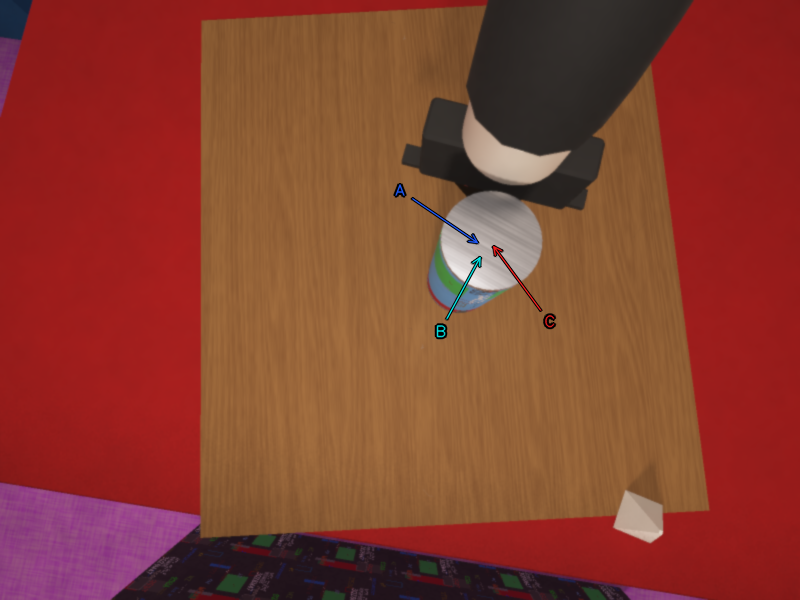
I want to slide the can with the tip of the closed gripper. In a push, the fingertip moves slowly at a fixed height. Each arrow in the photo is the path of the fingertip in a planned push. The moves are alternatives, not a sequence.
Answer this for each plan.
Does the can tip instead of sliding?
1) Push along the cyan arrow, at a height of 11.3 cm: Yes.
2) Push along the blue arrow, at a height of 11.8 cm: Yes.
